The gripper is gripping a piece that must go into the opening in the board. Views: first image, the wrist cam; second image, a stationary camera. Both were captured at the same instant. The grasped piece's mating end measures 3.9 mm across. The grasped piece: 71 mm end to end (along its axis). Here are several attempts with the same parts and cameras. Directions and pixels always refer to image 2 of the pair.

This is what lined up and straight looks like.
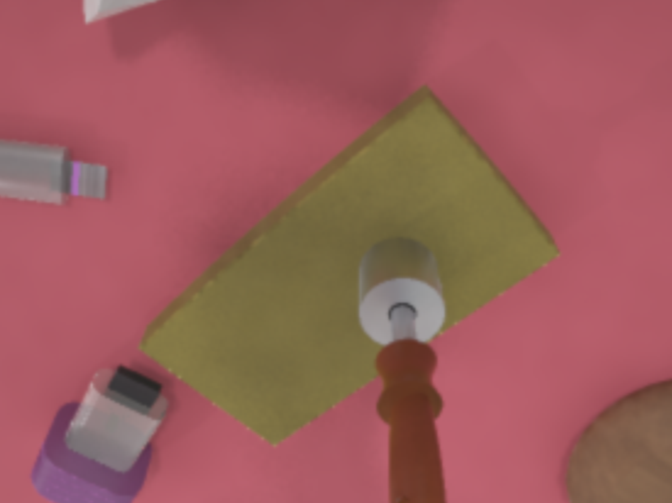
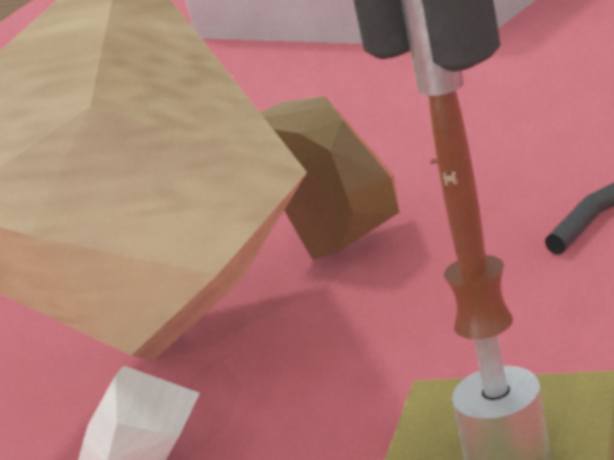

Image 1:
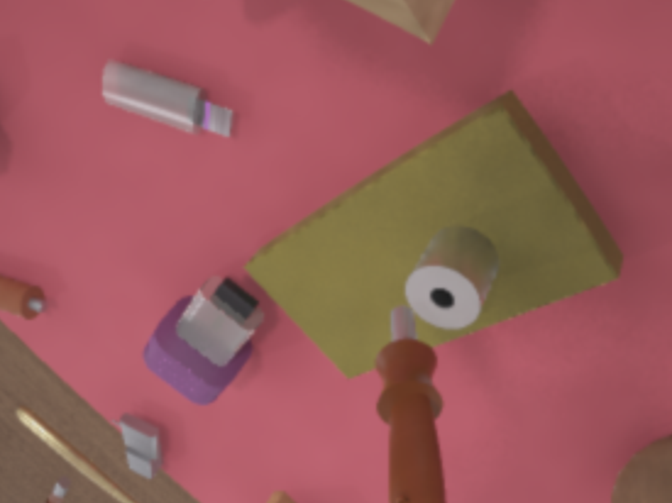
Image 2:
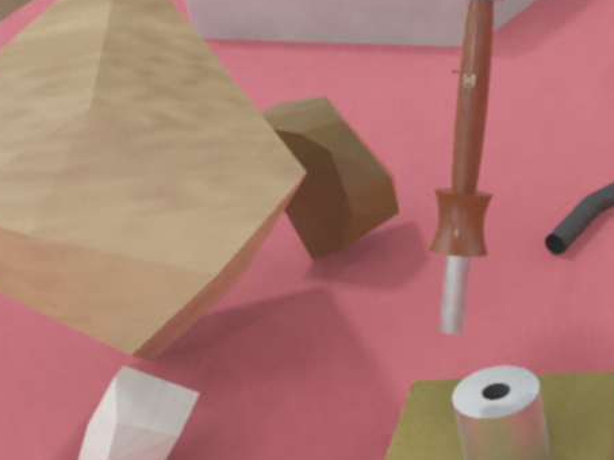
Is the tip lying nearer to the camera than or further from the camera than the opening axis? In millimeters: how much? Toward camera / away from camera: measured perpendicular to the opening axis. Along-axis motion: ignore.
further, 2 mm
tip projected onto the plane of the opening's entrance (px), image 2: (462, 392)
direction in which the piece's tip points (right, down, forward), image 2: [-0.09, 1.00, 0.00]

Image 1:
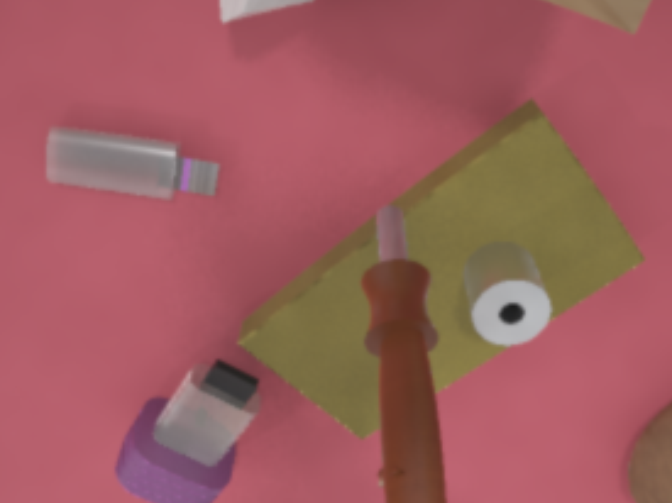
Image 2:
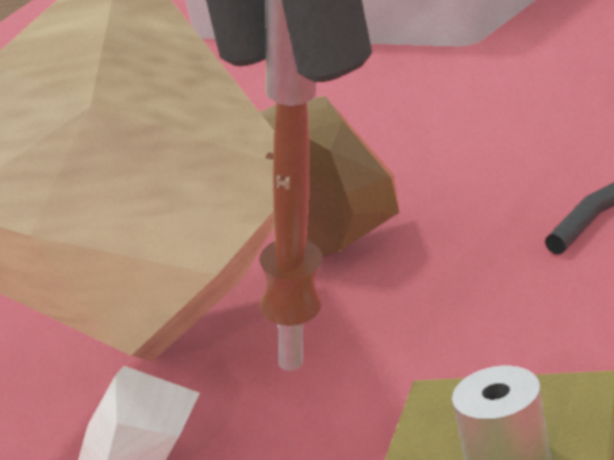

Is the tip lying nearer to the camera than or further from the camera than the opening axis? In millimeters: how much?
further, 10 mm
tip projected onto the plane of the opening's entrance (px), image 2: (301, 405)
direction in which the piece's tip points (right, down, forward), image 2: [-0.11, 0.84, 0.54]

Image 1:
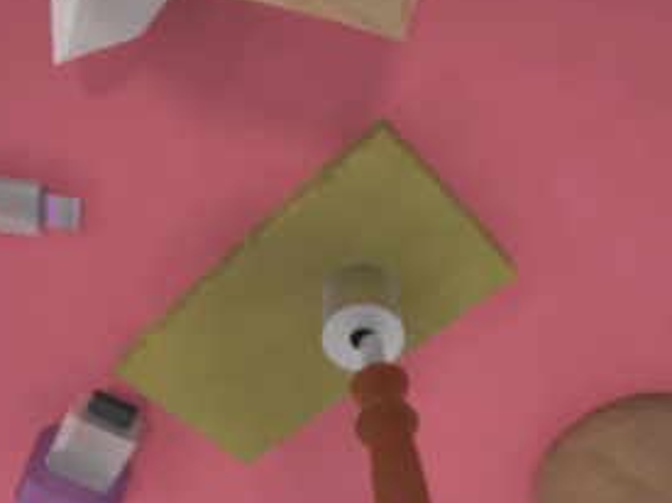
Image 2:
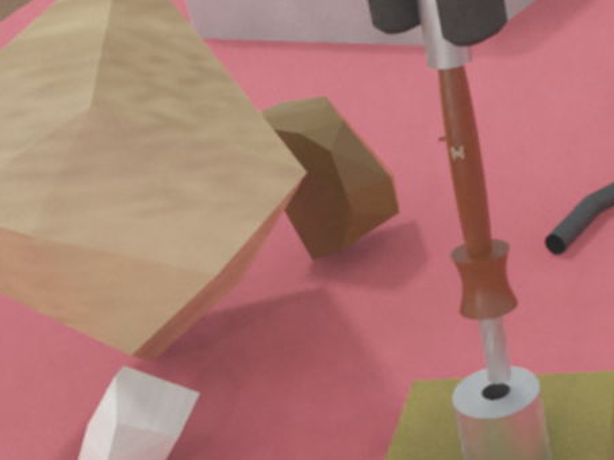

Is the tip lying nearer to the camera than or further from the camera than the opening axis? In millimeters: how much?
further, 1 mm
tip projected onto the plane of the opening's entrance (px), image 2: (501, 386)
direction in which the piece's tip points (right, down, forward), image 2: [0.13, 0.96, 0.25]
